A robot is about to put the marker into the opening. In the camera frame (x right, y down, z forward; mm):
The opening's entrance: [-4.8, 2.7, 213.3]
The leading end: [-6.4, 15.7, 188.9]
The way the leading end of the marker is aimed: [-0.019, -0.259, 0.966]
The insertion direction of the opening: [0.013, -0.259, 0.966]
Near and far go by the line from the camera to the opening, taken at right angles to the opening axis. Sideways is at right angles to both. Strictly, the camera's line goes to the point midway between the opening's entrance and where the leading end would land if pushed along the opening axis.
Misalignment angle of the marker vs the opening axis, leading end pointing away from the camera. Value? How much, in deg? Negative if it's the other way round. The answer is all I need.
0
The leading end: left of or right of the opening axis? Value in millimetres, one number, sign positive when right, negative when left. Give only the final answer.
0
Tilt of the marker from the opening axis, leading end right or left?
Left
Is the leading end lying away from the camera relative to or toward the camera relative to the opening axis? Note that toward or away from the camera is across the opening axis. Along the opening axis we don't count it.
Away
